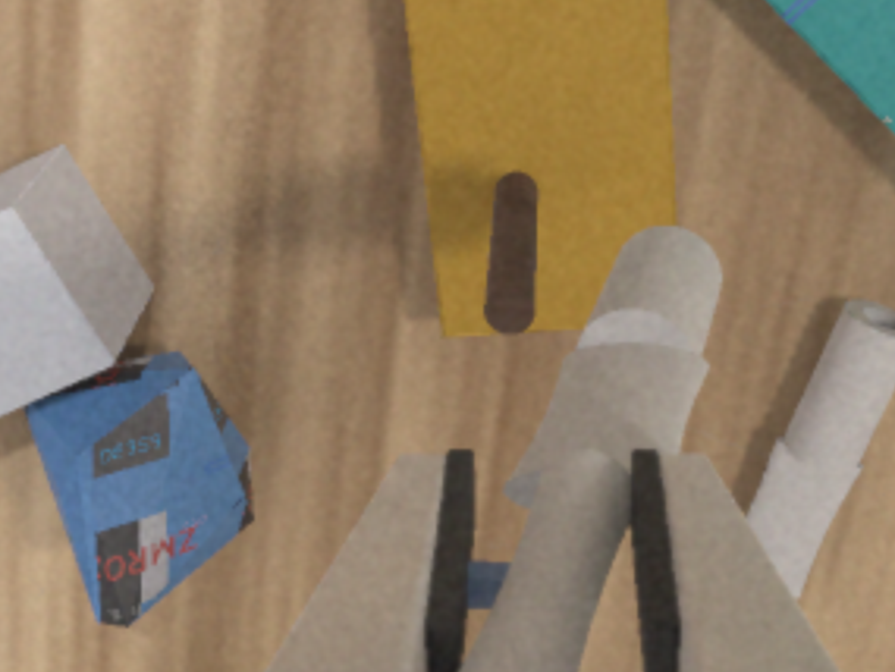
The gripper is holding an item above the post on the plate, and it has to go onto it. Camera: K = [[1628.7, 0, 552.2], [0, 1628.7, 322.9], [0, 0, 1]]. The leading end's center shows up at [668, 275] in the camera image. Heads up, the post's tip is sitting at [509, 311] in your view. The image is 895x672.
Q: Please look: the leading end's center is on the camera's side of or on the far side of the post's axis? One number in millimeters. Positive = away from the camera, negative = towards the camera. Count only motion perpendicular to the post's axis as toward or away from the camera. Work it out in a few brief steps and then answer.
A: Leading end at [668, 275], post at [509, 311]
Gap along the axis ≈ 6.4 mm
Pushed straight on, it lands at [664, 250]
Its miss has a component of 53.7 px towards the camera
Scale that way ≈ 8.61 px/mm
Offset = 53.7 / 8.61 = 6.2 mm
So: -6.2

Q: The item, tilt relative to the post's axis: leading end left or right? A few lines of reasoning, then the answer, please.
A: Leading end at [668, 275]
50 mm back along its center line: [577, 522]
If it were straight, that would be at [711, 545]
The difference has a component of 133.3 px left
At about 13.51 px/mm, that's 133.3 / 13.51 = 9.9 mm
Its rear end leans asin(9.9 / 50) = 11° that way, so its leading end points right
So: Right

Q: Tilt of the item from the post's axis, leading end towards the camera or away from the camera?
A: Away
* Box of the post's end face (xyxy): [483, 288, 535, 334]
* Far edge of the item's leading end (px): [669, 324]
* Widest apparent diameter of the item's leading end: 108 px
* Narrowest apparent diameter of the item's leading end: 99 px
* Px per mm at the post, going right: 9.3
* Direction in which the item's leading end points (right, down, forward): [0.20, -0.39, 0.90]
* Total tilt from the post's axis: 12°
